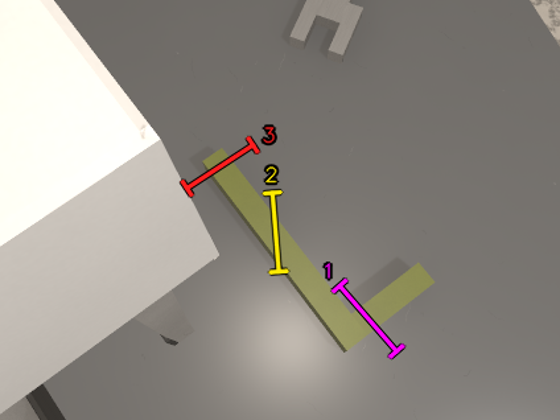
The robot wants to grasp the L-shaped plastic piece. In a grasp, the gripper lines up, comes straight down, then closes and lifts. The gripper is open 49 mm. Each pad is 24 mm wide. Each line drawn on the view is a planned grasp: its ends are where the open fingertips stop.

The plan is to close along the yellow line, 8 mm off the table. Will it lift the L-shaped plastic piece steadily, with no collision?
No.
